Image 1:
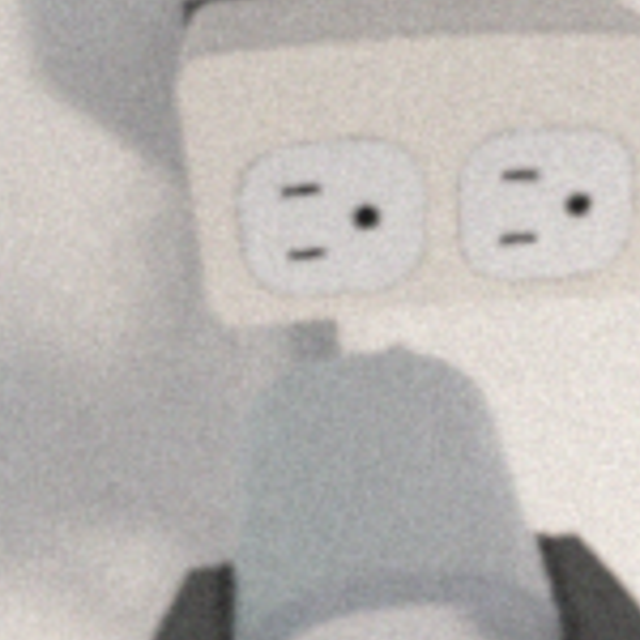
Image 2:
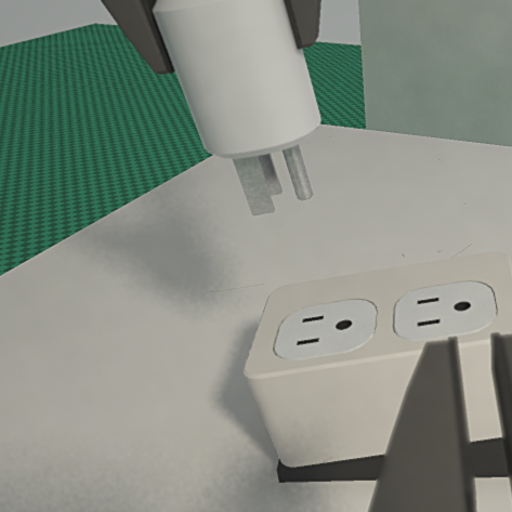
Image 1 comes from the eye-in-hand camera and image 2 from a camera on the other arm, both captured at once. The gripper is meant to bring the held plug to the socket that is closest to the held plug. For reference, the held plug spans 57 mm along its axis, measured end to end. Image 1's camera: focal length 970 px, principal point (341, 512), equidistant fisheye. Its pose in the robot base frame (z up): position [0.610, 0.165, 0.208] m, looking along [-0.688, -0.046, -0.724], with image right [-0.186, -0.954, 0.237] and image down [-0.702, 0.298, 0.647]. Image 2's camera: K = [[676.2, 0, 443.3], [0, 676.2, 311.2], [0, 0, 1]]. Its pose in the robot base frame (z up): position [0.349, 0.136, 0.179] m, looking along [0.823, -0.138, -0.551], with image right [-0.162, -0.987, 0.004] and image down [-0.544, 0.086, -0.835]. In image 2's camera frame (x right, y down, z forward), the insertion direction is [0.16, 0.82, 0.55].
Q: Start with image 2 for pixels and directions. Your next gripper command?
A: It's lined up and straight, so push it straight in.

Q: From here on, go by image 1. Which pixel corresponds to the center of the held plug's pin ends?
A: (354, 358)

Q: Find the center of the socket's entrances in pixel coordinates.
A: (333, 220)

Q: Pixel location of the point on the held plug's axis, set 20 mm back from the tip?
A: (368, 448)

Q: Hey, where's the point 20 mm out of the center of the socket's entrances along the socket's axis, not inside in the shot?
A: (341, 273)

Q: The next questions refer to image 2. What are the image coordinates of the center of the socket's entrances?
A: (326, 327)

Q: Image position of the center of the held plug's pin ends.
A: (285, 201)

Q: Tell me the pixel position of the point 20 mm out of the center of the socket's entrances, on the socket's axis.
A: (309, 275)

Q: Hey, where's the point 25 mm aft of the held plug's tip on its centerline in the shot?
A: (258, 115)

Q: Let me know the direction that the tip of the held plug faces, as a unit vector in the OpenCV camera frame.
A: [0.17, 0.82, 0.55]

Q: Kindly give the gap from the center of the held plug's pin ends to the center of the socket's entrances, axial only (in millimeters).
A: 44.9 mm

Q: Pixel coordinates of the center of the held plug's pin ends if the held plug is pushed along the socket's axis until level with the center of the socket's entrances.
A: (326, 327)

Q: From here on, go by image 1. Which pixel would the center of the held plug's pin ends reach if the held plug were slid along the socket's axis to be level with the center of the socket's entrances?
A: (333, 220)
